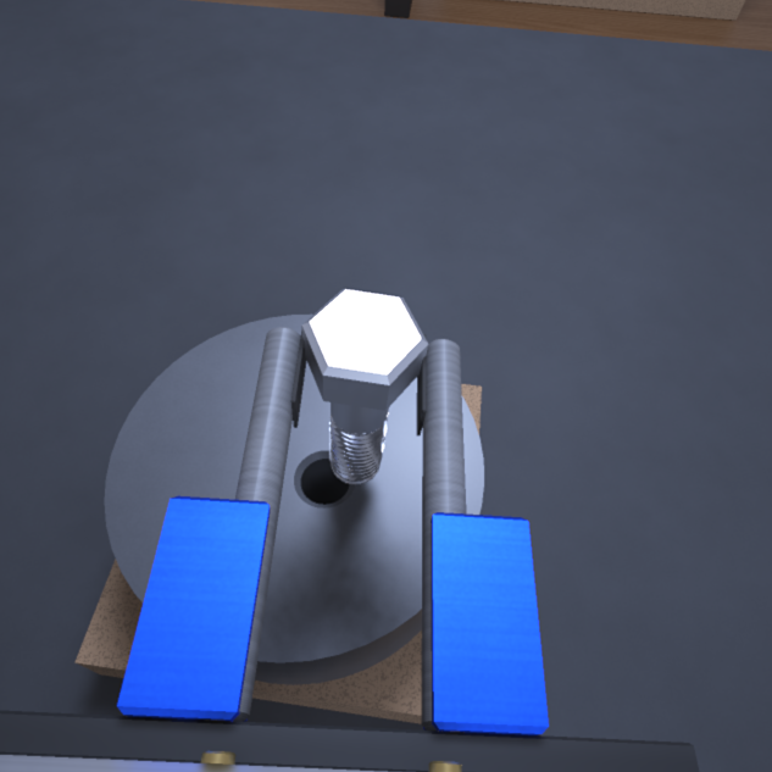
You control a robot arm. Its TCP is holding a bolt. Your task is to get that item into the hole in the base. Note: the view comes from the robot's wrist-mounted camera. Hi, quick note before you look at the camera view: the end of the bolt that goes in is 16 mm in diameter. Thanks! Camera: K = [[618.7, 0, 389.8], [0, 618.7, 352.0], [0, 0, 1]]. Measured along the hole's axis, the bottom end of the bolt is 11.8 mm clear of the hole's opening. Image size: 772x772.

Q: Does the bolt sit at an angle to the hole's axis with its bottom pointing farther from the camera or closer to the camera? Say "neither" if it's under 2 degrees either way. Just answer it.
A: neither

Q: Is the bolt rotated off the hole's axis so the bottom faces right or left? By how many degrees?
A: 3 degrees left

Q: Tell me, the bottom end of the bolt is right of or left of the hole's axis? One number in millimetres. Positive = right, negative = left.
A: 10.0

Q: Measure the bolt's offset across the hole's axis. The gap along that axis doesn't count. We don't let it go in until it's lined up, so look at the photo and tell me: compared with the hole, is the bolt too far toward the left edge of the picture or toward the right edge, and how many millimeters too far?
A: Toward the right edge, 10.0 mm
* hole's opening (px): (325, 478)
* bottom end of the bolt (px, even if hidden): (355, 461)
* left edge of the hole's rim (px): (299, 480)
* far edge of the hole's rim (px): (323, 455)
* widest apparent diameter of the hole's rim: 50 px
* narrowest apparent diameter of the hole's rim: 46 px
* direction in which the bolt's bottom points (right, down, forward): [-0.08, 0.58, 0.81]
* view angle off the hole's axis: 25 degrees
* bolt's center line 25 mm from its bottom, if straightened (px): (354, 421)
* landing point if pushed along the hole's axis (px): (355, 477)
